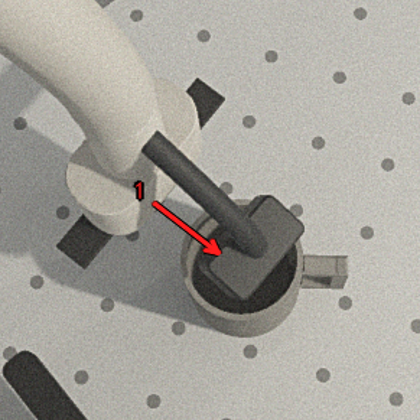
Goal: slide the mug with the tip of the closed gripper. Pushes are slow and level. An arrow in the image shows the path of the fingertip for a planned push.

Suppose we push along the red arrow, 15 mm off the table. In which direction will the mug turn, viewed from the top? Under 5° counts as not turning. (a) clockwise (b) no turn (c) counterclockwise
b
